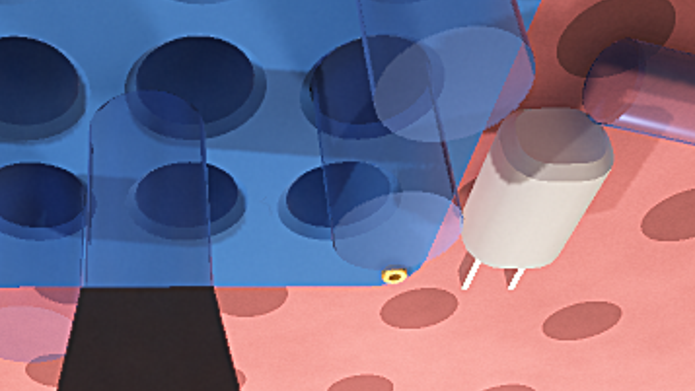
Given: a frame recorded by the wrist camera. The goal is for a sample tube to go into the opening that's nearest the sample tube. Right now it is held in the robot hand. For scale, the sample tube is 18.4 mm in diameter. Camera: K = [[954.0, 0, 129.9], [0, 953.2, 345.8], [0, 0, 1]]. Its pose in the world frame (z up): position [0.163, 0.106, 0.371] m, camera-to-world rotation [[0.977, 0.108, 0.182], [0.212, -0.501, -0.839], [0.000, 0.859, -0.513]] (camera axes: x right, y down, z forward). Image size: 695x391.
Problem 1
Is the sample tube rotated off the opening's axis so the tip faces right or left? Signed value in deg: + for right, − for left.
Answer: 0.0

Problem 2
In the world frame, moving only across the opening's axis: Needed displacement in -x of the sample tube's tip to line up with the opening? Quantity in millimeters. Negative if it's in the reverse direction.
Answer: -6.9

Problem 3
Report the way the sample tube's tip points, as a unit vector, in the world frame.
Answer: [0.00, 0.00, -1.00]

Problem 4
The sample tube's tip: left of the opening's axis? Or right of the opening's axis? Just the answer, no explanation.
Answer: Left

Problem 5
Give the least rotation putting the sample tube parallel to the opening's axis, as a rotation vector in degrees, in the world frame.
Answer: [0, 0, 0]

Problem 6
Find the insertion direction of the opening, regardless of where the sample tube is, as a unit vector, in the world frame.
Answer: [0.00, 0.00, -1.00]

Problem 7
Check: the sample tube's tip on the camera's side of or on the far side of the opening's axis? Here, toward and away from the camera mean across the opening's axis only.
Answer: Far side

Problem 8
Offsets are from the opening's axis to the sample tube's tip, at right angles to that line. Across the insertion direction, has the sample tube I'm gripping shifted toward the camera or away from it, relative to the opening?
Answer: It has shifted away from the camera.

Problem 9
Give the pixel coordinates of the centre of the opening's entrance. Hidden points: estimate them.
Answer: (195, 90)

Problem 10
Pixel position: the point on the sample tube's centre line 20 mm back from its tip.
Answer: (148, 228)

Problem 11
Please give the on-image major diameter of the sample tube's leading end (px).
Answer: 103

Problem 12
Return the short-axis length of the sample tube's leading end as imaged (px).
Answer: 73

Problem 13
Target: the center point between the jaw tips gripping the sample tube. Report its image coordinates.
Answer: (147, 359)

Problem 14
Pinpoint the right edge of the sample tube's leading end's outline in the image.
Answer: (198, 126)

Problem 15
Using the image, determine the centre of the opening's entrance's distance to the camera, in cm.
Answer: 15.8 cm

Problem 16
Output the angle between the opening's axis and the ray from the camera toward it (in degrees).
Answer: 44.3

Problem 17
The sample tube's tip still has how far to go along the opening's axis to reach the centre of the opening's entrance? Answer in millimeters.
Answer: 5.3 mm

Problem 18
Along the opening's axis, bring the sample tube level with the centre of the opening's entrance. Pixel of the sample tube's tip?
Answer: (146, 104)

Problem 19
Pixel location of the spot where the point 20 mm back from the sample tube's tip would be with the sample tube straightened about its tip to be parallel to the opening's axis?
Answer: (148, 228)
